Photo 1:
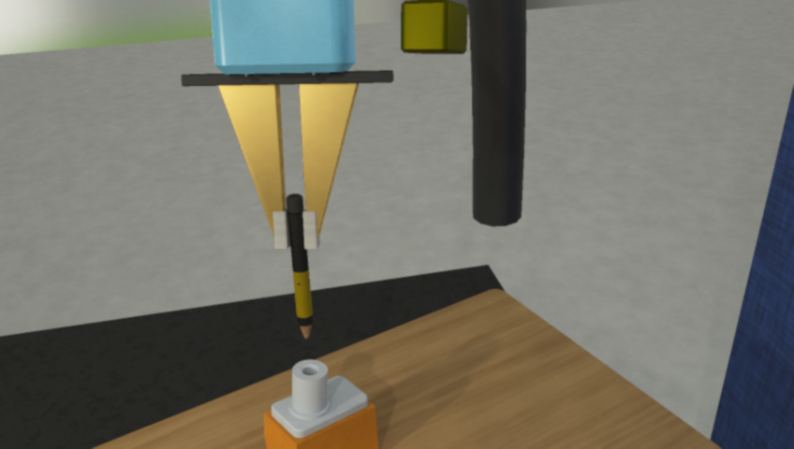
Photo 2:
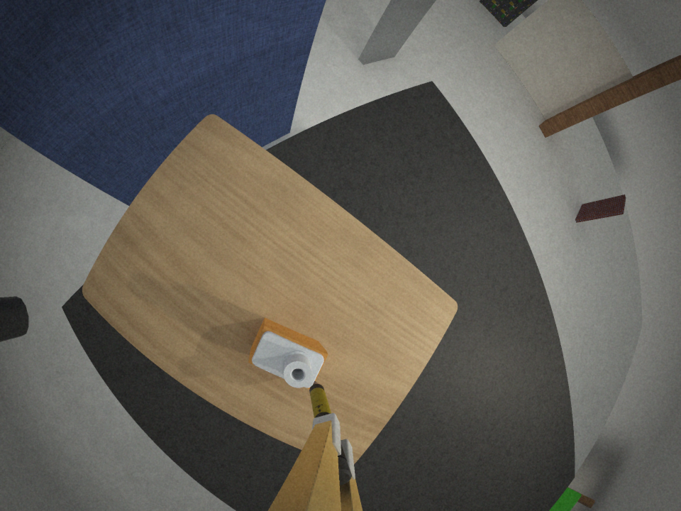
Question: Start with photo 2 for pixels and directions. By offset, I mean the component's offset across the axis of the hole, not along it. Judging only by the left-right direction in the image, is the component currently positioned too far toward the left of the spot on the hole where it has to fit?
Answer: No
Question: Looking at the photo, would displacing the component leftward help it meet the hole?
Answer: Yes
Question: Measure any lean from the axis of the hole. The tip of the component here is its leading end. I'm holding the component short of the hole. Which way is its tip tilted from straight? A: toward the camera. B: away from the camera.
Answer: A
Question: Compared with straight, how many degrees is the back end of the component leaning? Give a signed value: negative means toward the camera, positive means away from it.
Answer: +5°
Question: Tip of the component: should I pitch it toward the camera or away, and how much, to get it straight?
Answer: Away, 5°
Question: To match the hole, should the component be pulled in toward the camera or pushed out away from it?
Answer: Pushed out
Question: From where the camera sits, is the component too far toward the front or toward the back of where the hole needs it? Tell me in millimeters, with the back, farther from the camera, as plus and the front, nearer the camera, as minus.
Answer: -3.2 mm
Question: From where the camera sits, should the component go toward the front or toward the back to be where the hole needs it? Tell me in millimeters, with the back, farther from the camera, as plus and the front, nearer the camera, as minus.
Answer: +3.2 mm
